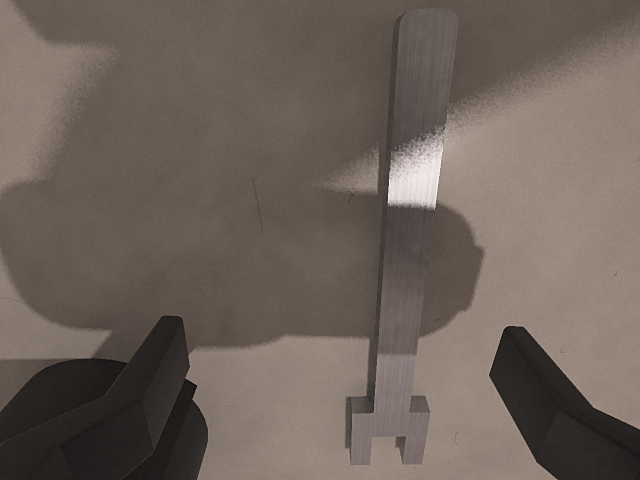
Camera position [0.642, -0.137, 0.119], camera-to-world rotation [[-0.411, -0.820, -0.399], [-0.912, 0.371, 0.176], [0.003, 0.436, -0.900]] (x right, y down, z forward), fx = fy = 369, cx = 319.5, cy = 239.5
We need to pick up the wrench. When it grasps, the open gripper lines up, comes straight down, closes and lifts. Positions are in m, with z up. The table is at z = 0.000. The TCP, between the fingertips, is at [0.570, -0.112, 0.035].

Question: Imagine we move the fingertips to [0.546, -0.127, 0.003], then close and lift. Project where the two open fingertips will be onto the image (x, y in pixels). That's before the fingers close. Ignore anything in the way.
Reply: [279, 319] and [511, 326]

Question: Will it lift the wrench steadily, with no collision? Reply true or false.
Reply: true

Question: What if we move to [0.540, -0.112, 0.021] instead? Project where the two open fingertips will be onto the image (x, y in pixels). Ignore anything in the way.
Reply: [245, 375] and [497, 382]
